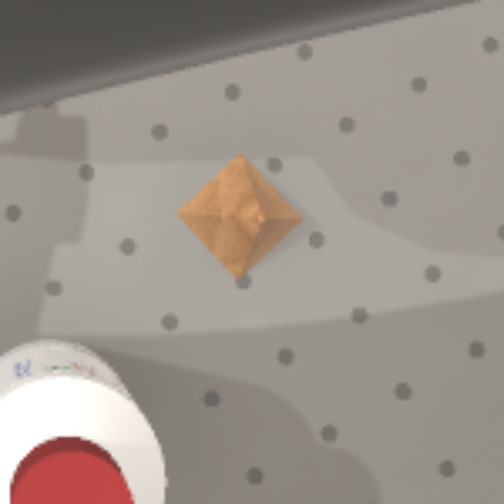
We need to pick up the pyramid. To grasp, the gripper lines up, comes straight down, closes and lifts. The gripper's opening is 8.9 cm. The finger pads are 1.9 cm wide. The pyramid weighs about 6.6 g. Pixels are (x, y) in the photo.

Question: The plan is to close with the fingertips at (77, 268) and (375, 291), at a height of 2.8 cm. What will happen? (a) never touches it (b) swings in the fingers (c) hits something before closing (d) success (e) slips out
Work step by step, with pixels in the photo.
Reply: Way in: clear.
Between the pads: nothing. They close 0.4 cm to the side of it.
Answer: a
